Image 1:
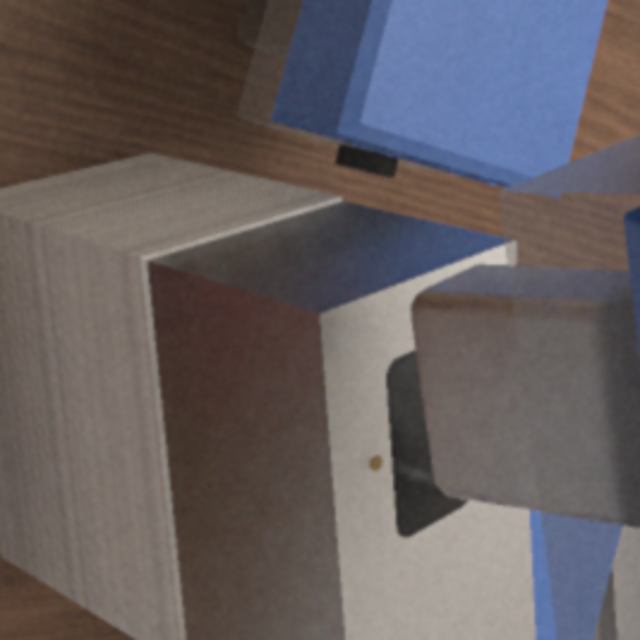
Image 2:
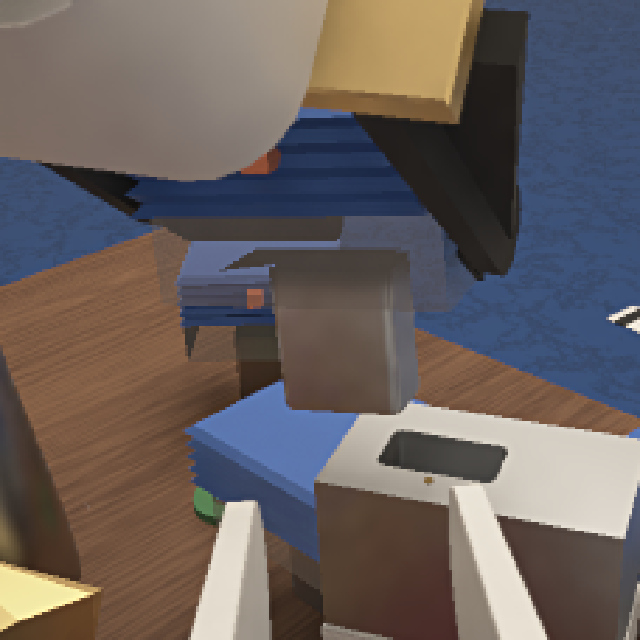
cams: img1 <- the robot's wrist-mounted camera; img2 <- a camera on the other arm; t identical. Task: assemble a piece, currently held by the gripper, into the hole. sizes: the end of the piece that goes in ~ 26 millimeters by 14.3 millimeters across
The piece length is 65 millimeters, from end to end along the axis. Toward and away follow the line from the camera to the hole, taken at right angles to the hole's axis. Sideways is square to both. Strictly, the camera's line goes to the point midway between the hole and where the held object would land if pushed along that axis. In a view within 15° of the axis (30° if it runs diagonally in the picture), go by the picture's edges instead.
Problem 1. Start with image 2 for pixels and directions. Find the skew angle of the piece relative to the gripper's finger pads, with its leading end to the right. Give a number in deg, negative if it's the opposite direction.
+8

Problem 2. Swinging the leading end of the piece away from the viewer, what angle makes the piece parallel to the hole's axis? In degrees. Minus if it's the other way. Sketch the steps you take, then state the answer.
If it were straight, the piece would be seen about 59° from end-on
It's seen about 68° from end-on
Its tail end leans 68 - 59 = 9° away from the viewer, so its leading end points toward the viewer
Answer: +9

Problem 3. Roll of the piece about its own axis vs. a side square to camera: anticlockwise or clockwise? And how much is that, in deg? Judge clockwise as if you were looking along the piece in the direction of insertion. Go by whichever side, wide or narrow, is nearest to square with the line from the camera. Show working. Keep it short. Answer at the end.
Across its leading end, its midline runs from [298, 396] to [409, 402]
Square to the camera, that would run from [293, 405] to [412, 393]
So it's rolled about 24° clockwise
Answer: Clockwise, 24 degrees

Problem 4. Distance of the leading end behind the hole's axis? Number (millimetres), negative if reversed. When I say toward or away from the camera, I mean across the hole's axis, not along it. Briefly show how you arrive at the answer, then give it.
Image 2: leading end at [353, 399], hole at [442, 455]
Image 1: leading end at [458, 377], hole at [430, 434]
Let g be the gap along the axis, d the offset away from image 2's camera, and s the offset to the right in image 2
s ≈ -18.7 mm
In image 2 it looks 11.5 mm out along the axis: 0.83 g + 0.55 d + 0.02 s = 11.5
In image 1 it looks -7.5 mm across the axis (down is positive): -0.82 d + 0.58 s = -7.5
Solving: g = 17.0 mm, d = -4.1 mm
Answer: -4.1

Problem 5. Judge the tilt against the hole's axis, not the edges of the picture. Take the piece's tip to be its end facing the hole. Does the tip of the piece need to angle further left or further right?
Further left

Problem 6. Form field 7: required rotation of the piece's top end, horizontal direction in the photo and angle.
Right, 3°

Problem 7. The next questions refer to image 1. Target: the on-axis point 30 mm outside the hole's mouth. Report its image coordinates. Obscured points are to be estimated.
[595, 495]

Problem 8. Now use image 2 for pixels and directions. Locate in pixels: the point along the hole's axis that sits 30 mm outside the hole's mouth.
[441, 332]

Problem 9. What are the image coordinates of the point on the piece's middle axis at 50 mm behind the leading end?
[328, 161]

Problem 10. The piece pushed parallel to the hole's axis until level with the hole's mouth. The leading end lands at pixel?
[356, 468]

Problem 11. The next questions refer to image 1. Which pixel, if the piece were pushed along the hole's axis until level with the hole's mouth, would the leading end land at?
[366, 347]
